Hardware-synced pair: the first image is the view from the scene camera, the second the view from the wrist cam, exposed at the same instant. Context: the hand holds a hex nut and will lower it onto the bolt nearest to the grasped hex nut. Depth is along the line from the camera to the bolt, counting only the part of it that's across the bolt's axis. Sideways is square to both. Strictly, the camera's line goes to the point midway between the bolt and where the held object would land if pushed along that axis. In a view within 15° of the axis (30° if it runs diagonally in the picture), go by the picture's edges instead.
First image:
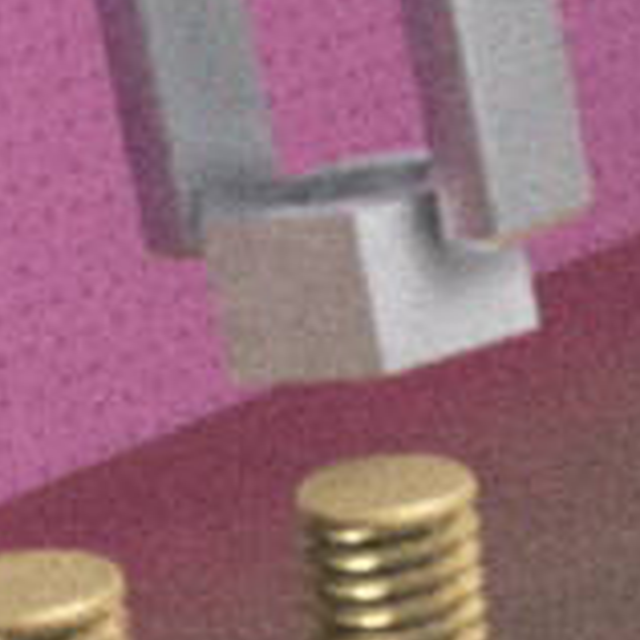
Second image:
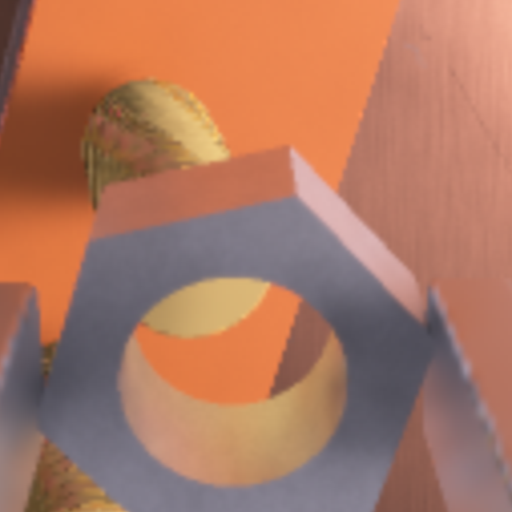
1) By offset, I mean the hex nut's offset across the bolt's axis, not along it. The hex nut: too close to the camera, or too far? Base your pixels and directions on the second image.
Too far

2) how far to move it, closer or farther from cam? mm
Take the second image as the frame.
closer, 0.9 mm

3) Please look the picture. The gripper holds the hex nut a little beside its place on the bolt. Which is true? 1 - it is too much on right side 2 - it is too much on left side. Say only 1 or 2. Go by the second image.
1

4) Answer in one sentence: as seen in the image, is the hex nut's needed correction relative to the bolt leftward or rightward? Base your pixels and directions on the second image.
Its needed correction is leftward.

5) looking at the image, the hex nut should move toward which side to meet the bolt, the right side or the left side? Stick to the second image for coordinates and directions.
the left side

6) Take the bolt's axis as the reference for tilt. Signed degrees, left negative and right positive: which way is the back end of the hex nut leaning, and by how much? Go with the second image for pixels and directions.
-8°
